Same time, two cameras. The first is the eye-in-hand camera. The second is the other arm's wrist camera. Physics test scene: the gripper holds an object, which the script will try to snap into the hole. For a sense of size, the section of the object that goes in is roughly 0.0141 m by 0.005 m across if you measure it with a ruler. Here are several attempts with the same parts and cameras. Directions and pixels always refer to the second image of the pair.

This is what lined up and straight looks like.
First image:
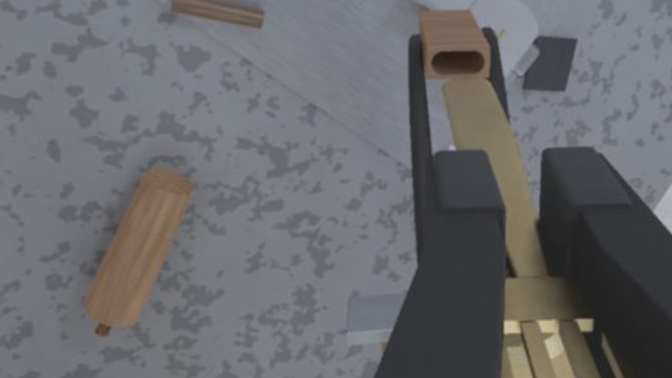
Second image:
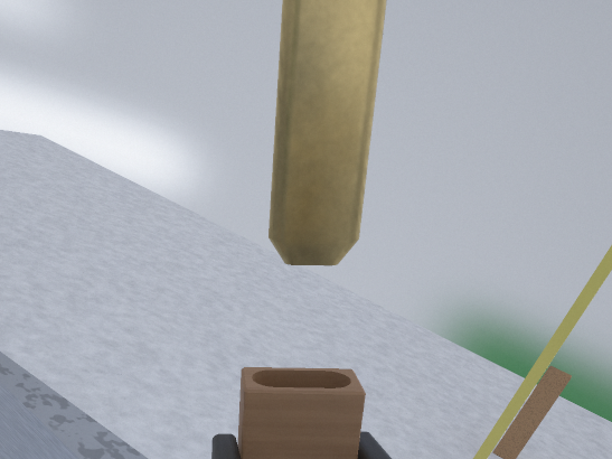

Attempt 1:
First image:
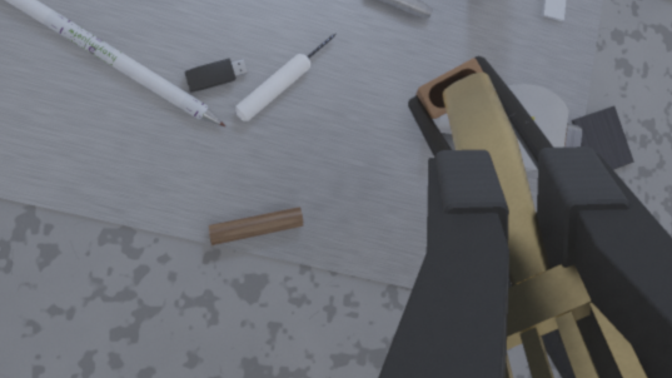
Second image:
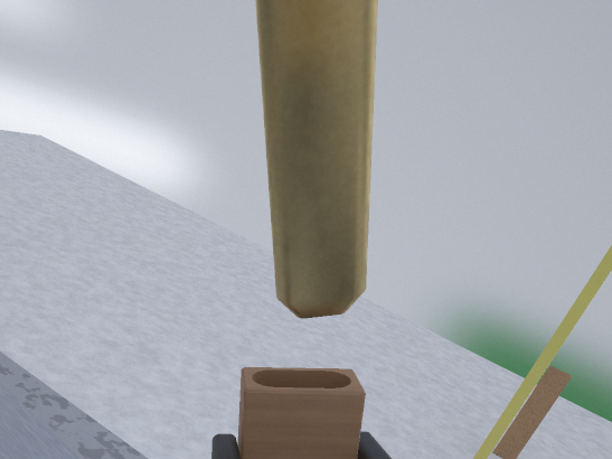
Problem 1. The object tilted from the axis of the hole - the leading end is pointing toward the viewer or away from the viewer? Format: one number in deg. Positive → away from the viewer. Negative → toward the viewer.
21

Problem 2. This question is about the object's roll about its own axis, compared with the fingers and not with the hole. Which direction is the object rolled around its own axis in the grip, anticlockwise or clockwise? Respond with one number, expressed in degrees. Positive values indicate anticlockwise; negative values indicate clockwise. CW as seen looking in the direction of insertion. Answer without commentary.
26

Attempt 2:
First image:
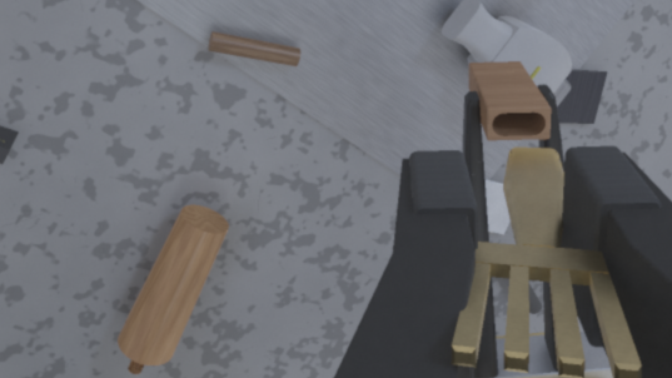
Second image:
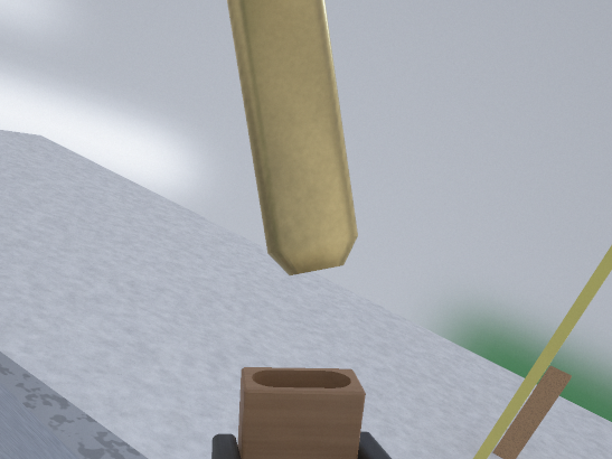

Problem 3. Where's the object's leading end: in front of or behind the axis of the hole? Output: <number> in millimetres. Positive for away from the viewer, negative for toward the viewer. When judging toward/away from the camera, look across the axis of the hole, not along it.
-1.4

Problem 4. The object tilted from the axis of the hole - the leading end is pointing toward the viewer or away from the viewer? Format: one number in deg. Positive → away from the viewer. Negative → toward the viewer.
-13

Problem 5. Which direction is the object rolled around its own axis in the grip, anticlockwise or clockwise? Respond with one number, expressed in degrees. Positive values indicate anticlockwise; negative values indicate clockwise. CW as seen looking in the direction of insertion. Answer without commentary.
-3

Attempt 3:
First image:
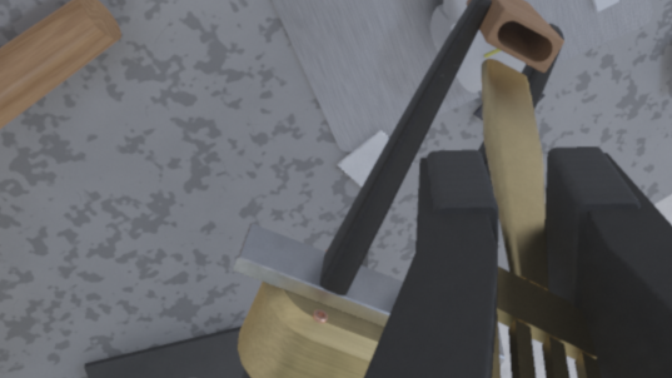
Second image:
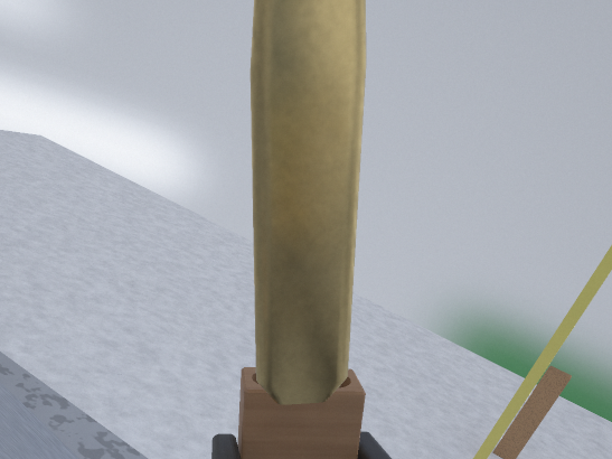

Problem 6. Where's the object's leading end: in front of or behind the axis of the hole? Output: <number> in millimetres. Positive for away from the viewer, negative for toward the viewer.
-9.8

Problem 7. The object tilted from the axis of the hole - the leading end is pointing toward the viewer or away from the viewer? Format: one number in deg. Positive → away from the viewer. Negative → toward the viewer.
7

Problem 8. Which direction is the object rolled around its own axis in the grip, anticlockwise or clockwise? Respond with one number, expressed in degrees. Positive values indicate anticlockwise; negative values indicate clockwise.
-28
